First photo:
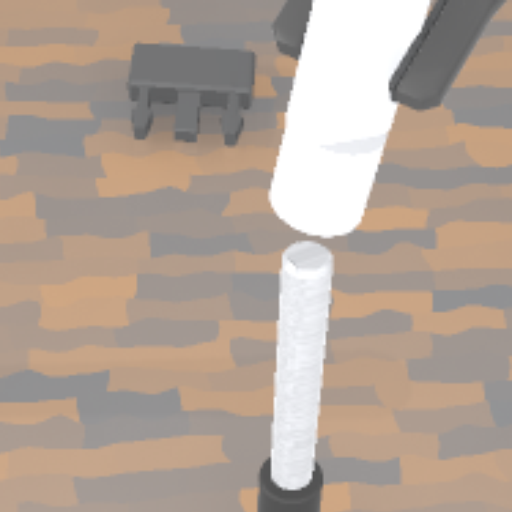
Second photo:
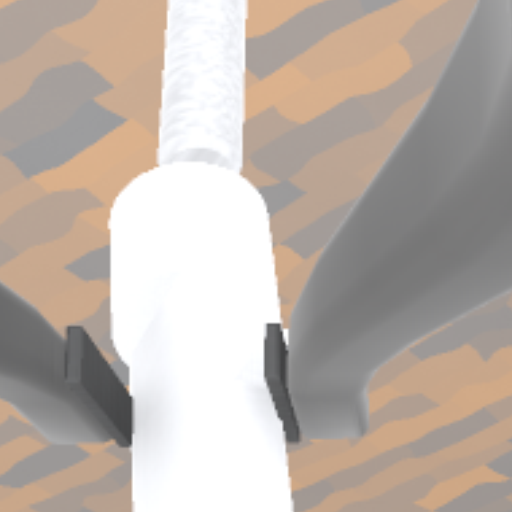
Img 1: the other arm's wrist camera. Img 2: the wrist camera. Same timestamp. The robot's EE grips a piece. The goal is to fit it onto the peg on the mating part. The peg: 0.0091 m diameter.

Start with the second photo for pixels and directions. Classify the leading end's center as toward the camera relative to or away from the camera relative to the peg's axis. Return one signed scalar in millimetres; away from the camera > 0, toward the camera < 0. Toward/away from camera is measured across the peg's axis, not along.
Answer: -2

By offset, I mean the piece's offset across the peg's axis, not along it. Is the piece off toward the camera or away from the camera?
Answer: toward the camera

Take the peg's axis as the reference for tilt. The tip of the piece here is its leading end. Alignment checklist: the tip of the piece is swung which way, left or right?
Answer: left

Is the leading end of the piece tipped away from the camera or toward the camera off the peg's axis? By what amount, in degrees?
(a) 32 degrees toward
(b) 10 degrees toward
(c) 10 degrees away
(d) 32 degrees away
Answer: c

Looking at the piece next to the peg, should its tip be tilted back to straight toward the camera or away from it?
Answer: Its tip should be tilted back toward the camera.
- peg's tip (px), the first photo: [307, 255]
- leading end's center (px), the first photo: [315, 205]
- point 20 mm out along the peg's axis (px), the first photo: [314, 165]
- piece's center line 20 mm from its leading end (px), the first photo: [344, 103]
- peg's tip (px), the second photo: [199, 169]
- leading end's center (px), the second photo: [189, 221]
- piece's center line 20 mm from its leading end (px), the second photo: [199, 354]
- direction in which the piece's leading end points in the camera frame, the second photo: [-0.21, -0.69, 0.70]
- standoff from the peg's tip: 10 mm
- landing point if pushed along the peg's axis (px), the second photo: [193, 155]
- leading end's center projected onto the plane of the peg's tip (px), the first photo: [312, 246]

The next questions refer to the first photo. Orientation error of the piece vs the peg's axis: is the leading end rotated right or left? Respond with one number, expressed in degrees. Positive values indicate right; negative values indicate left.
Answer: -9

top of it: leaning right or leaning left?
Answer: right
